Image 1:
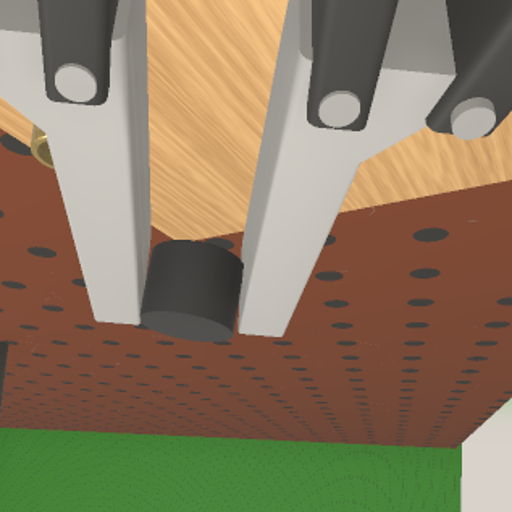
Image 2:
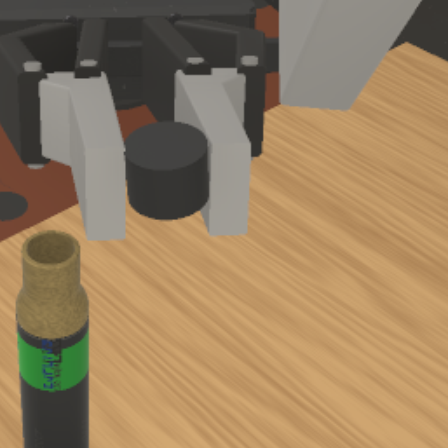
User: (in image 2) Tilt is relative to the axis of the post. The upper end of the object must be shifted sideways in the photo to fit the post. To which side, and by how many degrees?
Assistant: Right, 6°
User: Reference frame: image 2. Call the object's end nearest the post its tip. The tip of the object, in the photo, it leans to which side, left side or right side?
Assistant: right
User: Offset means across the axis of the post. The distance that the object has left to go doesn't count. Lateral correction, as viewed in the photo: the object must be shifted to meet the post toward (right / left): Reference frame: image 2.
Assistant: Left
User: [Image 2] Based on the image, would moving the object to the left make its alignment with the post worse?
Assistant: No
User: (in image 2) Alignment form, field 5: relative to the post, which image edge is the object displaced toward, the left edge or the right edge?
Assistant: Right edge
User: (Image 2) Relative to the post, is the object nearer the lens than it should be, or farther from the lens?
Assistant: Nearer
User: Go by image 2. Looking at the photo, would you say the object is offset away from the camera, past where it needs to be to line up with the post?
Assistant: No
